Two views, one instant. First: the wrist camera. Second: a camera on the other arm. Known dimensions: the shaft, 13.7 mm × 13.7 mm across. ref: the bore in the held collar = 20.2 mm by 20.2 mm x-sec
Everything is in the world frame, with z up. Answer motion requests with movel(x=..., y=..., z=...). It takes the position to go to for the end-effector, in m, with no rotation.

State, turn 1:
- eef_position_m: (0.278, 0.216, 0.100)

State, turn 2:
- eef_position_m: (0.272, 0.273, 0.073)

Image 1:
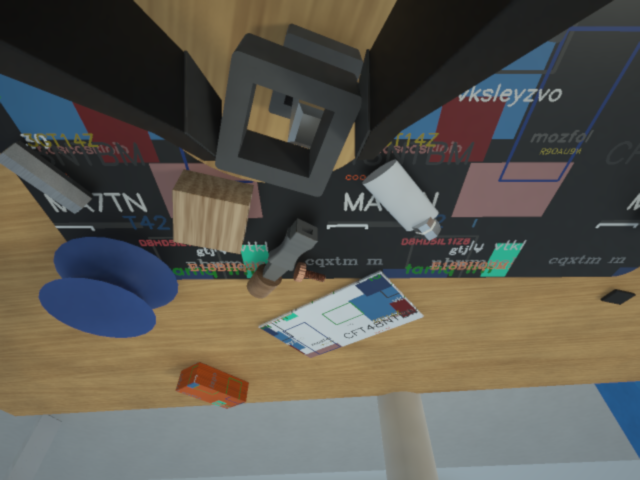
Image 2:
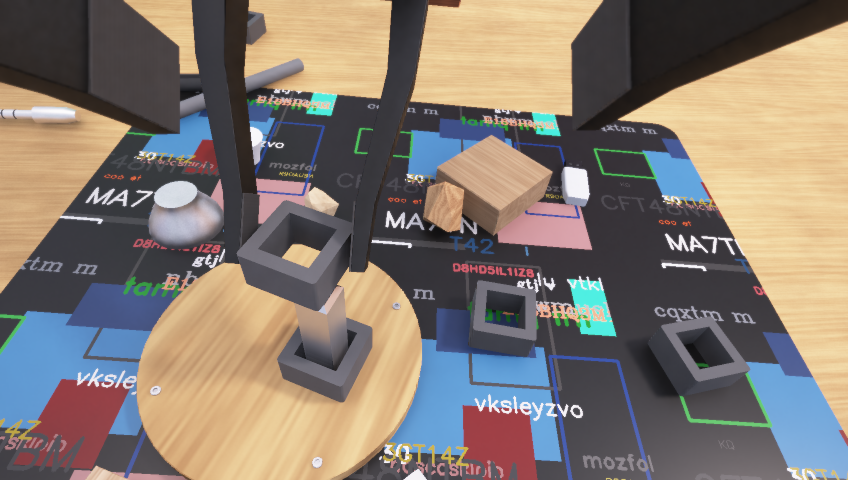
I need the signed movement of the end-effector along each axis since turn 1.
(-0.006, 0.057, -0.027)

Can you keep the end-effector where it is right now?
movel(x=0.272, y=0.273, z=0.073)
